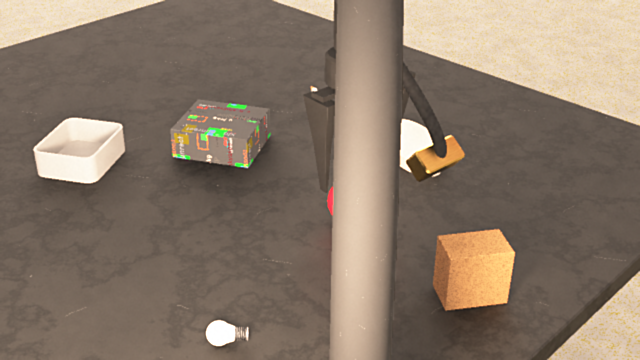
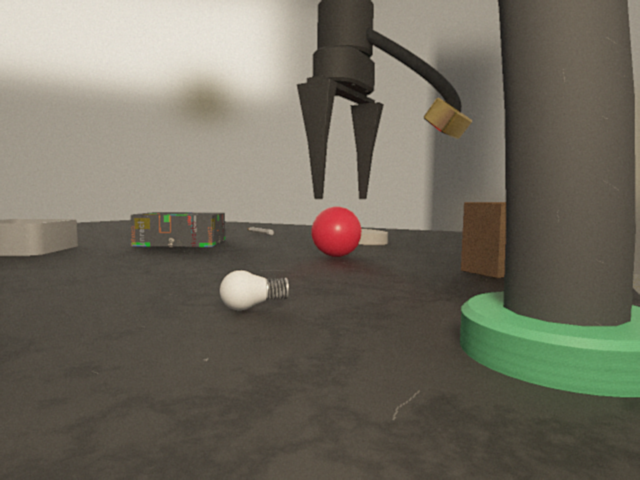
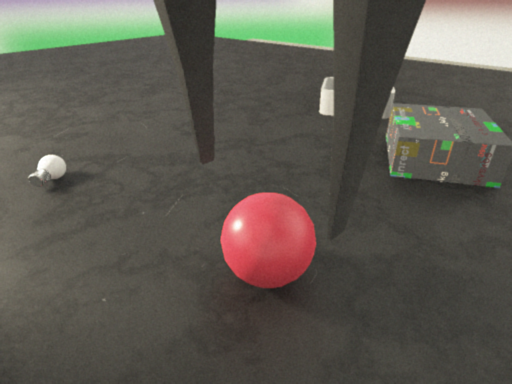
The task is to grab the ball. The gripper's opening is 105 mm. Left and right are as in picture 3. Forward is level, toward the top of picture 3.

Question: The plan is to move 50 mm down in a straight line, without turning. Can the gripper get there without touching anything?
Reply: Yes
